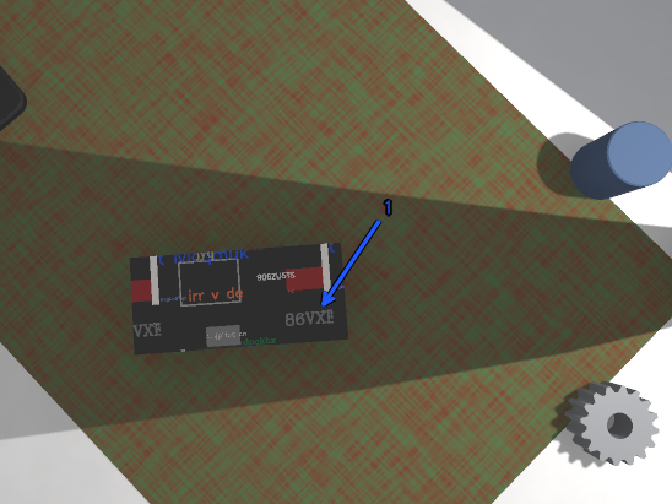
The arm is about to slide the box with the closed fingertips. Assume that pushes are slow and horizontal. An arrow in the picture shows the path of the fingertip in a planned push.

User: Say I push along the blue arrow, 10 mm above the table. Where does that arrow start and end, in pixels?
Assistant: From [378, 221] to [323, 303]

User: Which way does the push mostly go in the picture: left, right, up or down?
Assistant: down

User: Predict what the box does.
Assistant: It slides, and turns clockwise by about 20° (seen from above).
